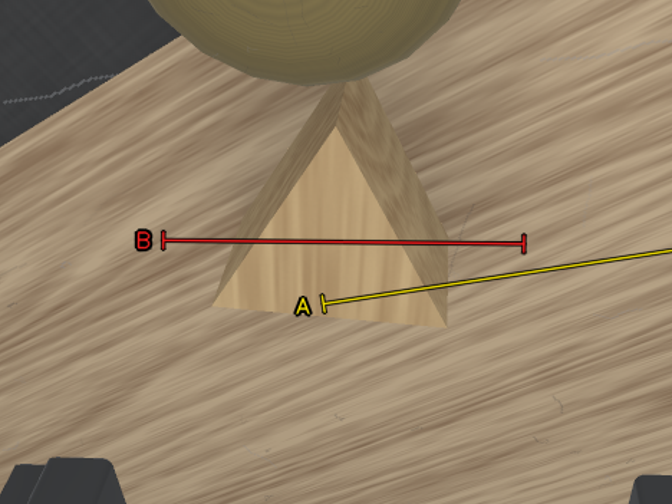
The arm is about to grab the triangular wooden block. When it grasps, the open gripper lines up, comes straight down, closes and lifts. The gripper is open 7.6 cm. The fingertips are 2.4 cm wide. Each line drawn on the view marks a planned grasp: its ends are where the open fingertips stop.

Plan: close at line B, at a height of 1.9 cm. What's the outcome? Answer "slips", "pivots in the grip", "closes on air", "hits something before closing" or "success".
success
